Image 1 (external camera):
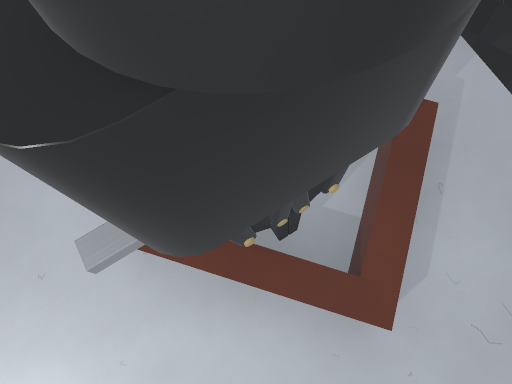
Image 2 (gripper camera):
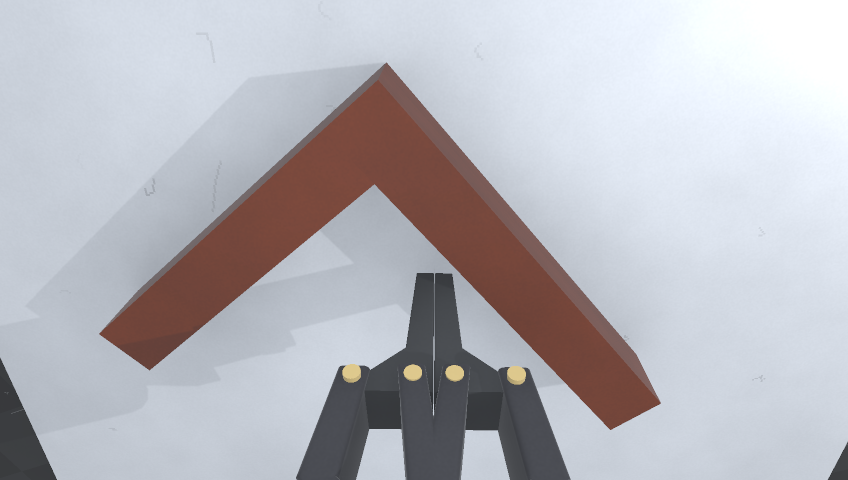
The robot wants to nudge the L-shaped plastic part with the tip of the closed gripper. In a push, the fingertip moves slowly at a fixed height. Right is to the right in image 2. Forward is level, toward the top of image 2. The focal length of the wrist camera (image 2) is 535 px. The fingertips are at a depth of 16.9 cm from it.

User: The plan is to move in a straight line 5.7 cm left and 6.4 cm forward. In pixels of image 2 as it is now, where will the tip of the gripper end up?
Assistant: (220, 86)

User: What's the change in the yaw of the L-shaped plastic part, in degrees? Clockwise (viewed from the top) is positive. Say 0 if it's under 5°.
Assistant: 0

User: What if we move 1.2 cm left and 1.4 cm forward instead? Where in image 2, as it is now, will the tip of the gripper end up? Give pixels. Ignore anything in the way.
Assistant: (395, 254)

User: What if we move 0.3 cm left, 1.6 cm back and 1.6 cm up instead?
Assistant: (422, 364)

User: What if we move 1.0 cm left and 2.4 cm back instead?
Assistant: (403, 350)

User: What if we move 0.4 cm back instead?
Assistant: (434, 303)
